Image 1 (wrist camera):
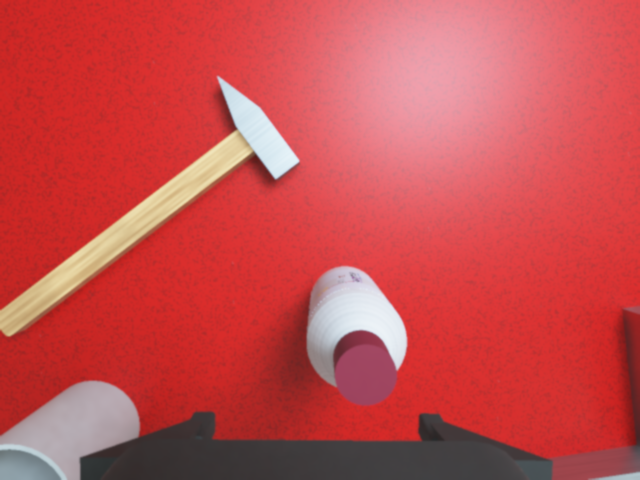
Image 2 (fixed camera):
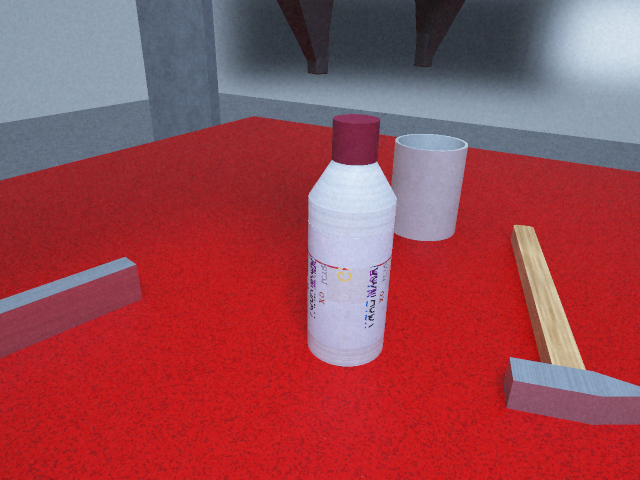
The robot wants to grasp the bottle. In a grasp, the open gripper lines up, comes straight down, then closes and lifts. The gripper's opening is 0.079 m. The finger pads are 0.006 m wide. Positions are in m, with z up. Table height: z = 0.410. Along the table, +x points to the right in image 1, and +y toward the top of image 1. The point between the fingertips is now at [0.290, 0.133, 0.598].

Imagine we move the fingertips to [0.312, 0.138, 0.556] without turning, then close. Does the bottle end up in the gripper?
Yes.
